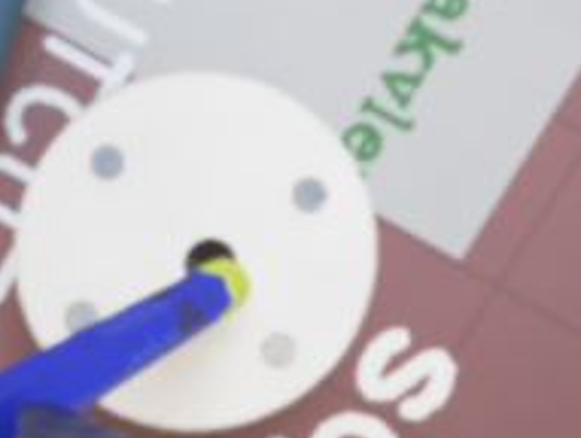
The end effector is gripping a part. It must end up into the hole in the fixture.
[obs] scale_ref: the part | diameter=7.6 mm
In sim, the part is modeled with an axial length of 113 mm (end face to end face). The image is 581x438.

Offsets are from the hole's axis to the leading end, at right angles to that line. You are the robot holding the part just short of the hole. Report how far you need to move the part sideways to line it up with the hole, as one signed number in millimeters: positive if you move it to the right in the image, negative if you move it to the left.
-1.6 mm
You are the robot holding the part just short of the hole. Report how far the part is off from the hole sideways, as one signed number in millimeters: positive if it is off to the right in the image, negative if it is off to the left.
+1.6 mm
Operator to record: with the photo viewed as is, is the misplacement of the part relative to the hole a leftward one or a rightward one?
Rightward
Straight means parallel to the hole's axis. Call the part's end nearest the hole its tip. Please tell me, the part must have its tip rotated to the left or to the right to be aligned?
To the left.
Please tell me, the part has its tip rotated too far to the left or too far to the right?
Too far to the right.
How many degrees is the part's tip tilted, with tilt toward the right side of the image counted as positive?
16°
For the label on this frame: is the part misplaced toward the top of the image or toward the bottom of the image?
Bottom
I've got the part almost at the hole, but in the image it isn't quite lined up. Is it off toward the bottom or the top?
bottom
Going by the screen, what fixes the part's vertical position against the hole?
Bring it higher
